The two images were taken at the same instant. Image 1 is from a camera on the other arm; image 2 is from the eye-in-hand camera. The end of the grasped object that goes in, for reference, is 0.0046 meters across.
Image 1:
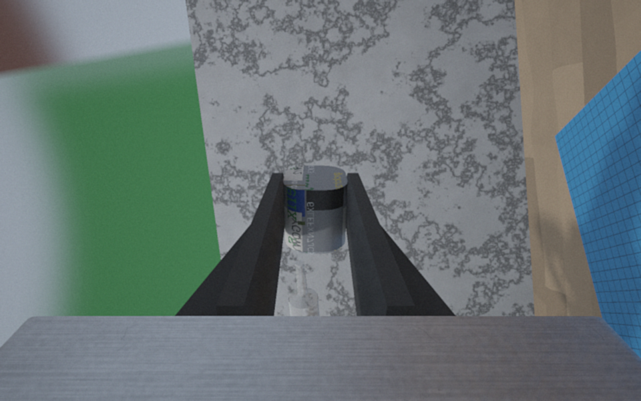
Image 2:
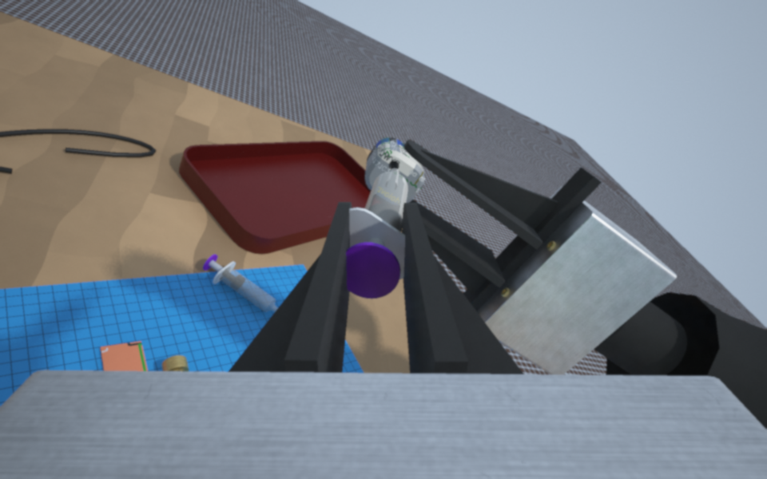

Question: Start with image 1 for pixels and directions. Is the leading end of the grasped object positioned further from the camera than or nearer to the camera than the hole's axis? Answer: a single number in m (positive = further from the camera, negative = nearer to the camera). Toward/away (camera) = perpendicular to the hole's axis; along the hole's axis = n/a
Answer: 0.001
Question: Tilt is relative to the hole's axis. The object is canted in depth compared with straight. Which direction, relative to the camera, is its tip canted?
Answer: Toward the camera
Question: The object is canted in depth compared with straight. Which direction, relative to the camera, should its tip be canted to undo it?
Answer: Away from the camera
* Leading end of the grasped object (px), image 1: [299, 263]
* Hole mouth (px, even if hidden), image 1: [302, 233]
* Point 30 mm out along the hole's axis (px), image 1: [303, 293]
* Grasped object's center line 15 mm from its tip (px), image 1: [302, 289]
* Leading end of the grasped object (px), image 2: [394, 172]
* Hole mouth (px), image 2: [393, 165]
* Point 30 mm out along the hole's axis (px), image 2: [396, 188]
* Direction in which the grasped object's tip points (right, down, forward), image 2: [0.11, -0.44, 0.89]
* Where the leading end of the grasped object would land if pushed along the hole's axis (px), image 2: [393, 162]
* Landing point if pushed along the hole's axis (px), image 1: [299, 231]
